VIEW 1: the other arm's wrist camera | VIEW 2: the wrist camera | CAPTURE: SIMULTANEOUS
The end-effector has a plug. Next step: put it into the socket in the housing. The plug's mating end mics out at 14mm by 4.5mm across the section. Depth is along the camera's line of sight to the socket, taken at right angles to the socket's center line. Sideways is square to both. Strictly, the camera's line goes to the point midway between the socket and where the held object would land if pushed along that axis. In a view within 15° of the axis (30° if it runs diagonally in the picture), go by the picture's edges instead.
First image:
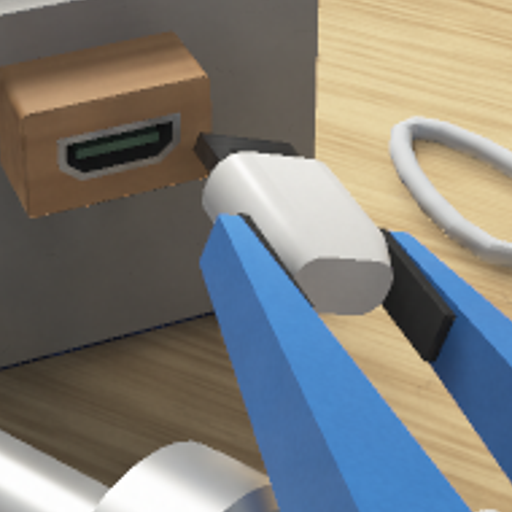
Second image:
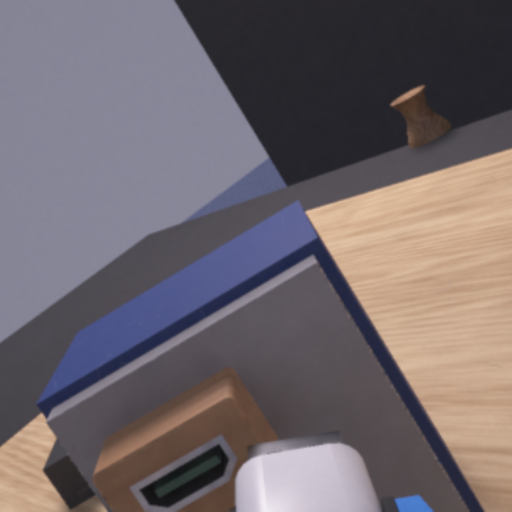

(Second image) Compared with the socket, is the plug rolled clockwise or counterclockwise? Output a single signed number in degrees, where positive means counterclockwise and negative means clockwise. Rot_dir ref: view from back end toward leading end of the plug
-22

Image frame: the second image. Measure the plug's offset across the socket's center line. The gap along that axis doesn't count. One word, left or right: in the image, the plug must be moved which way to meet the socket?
left

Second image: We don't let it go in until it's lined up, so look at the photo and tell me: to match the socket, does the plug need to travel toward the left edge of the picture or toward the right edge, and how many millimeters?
Toward the left edge, 17 mm

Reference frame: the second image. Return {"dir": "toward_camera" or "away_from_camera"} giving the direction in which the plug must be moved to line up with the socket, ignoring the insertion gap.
{"dir": "away_from_camera"}

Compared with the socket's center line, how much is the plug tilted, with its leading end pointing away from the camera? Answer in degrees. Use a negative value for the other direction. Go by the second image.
0
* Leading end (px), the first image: (238, 151)
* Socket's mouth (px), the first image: (120, 148)
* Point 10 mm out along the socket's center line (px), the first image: (146, 190)
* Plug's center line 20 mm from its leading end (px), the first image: (301, 235)
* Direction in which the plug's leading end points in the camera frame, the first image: [-0.39, -0.48, 0.79]
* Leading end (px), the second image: (295, 451)
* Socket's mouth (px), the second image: (187, 479)
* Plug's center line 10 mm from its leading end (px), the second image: (301, 485)
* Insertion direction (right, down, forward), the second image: [-0.01, -0.16, 0.99]
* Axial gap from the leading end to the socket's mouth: 0 mm
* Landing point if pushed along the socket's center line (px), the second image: (295, 450)
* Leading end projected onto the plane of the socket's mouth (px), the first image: (238, 150)

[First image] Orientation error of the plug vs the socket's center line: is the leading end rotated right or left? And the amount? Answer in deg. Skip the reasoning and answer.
1° left
